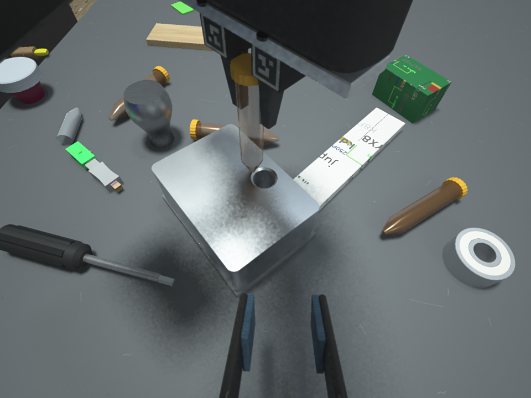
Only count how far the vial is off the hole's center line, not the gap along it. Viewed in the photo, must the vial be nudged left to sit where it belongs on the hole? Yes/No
No
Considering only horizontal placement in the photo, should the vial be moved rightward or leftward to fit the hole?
It should be moved rightward.
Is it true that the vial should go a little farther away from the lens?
No
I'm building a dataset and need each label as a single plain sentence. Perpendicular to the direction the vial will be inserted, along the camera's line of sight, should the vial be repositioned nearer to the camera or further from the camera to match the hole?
It should be repositioned nearer to the camera.
